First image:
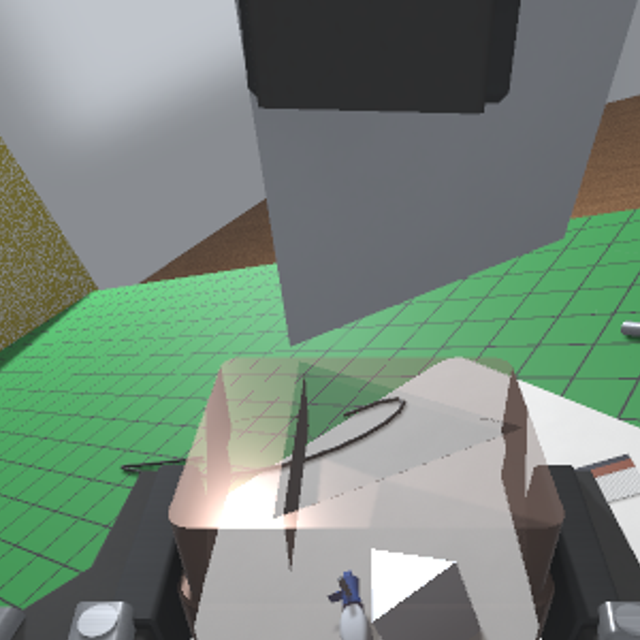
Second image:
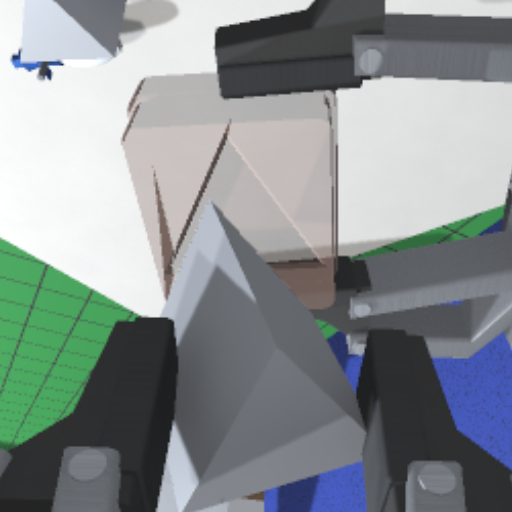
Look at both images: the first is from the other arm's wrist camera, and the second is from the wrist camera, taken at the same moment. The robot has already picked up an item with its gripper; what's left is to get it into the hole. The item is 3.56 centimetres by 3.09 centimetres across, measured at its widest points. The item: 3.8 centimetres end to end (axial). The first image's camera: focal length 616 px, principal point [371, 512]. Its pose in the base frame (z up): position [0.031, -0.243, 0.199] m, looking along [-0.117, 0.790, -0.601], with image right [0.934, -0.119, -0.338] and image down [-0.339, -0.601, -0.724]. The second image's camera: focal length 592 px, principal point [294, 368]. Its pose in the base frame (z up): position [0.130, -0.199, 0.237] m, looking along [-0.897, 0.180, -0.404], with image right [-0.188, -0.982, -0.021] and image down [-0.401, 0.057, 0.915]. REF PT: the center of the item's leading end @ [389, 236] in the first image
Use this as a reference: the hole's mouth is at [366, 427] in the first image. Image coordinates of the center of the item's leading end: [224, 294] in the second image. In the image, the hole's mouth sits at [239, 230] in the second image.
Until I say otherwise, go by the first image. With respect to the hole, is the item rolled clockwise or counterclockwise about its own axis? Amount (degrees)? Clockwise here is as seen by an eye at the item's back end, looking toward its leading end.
1° clockwise
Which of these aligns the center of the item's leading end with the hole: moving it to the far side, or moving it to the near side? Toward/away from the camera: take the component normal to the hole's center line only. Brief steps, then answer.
The first image: leading end at [389, 236], hole at [366, 427]
The second image: leading end at [224, 294], hole at [239, 230]
Let g be the gap along the axis, d the offset away from the first image's camera, and s the offset to the right in the first image
s ≈ 2.6 mm
In the first image it looks 22.3 mm out along the axis: 0.83 g + 0.56 d - 0.01 s = 22.3
In the second image it looks -1.4 mm across the axis (right is positive): -0.98 d - 0.21 s = -1.4
Solving: g = 26.3 mm, d = 0.9 mm
=> Near side
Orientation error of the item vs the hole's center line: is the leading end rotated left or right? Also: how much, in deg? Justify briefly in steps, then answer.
Leading end at [389, 236]
10 mm back along its center line: [391, 152]
If it were straight, that would be at [391, 139]
The difference has a component of 0.1 px left
At about 9.46 px/mm, that's 0.1 / 9.46 = 0.0 mm
Its back end leans asin(0.0 / 10) = 0° that way
=> 0°
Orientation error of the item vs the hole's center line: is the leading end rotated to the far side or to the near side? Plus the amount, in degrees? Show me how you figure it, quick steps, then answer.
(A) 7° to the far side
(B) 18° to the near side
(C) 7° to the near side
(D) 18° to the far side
If it were straight, the item would be seen about 72° from end-on
It's seen about 54° from end-on
Its back end leans 72 - 54 = 18° to the near side, so its leading end points to the far side
=> D
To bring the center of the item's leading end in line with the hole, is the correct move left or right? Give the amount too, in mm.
2.6 mm left
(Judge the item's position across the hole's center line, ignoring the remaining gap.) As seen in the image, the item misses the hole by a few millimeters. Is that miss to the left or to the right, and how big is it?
To the right, 2.6 mm
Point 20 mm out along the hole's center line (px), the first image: [366, 292]
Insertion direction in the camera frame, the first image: [0.00, 0.75, 0.67]
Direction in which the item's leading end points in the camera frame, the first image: [0.00, 0.49, 0.87]
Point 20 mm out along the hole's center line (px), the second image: [232, 284]
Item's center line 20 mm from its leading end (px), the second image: [251, 363]
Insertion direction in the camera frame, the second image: [0.00, -0.72, 0.69]
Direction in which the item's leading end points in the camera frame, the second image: [-0.32, -0.68, 0.67]
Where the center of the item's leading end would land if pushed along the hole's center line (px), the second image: [234, 219]
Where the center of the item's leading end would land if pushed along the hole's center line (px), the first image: [384, 424]
